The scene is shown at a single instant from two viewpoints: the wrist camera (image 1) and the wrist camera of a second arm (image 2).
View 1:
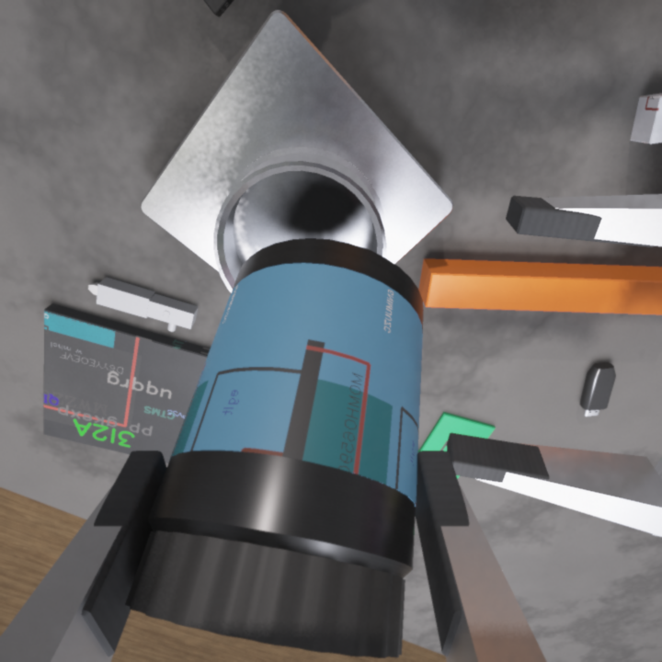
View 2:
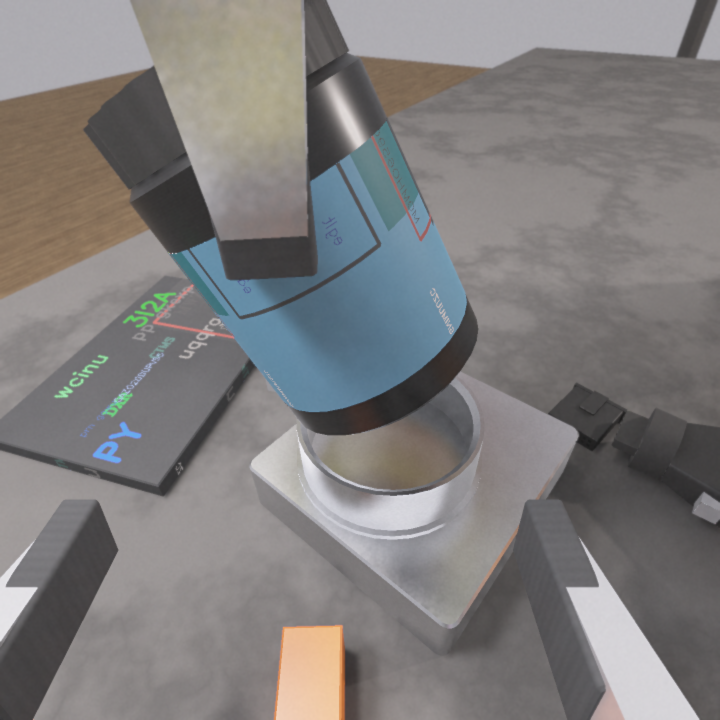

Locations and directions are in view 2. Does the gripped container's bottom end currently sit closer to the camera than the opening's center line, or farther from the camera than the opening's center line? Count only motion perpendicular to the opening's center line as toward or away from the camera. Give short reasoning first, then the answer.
View 2: leading end at (383, 364), opening at (389, 414)
View 1: leading end at (329, 301), opening at (300, 253)
Let g be the gap along the axis, d the offset away from view 2's camera, and s the offset to the right in view 2
s ≈ -2.1 mm
In view 2 it looks 13.9 mm out along the axis: 0.67 g + 0.74 d + 0.01 s = 13.9
In view 1 it looks 11.3 mm across the axis (right is positive): -0.99 d - 0.1 s = 11.3
Solving: g = 33.1 mm, d = -11.2 mm
=> closer
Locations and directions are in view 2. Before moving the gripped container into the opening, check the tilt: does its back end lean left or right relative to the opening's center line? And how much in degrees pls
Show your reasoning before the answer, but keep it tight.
Leading end at (383, 364)
30 mm back along its center line: (330, 275)
If it were straight, that would be at (384, 270)
The difference has a component of 55.7 px left
At about 4.09 px/mm, that's 55.7 / 4.09 = 13.6 mm
Its back end leans asin(13.6 / 30) = 27° that way, so its leading end points right
=> 27 deg left
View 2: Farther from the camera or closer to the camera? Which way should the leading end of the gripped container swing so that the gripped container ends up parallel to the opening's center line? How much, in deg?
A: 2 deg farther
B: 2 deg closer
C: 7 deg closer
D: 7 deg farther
D
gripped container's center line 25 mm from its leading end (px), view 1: (314, 374)
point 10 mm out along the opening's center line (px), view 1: (298, 263)
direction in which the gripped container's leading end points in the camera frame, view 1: [0.15, -0.83, 0.54]
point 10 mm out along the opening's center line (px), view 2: (390, 393)
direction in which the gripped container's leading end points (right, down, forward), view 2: [0.47, 0.74, 0.48]
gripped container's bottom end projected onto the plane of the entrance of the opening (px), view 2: (382, 439)
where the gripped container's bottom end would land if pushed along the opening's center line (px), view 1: (329, 262)
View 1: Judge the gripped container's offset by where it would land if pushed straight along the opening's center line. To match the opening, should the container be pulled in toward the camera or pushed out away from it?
Pulled in
